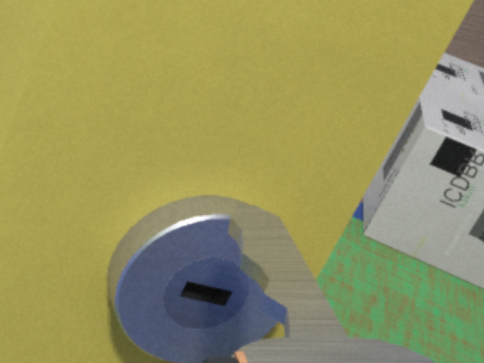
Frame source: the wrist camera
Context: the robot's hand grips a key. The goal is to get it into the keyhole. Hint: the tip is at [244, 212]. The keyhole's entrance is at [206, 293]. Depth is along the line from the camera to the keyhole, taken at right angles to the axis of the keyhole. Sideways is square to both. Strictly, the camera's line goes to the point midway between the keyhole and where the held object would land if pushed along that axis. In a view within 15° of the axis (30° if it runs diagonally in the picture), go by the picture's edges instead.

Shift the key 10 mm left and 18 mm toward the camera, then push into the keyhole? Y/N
No. That move goes the wrong way. Swing the key's back end 3 deg right, pivoting on its tip. Roll it 17 deg clockwise, as seen from its back end. Move the key 10 mm left and 18 mm away from the camera. Then slide it straight in.
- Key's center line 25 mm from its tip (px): [305, 331]
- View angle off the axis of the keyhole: 41 deg
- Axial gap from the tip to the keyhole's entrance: 10 mm
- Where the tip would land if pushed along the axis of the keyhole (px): [221, 176]
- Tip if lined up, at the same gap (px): [227, 334]
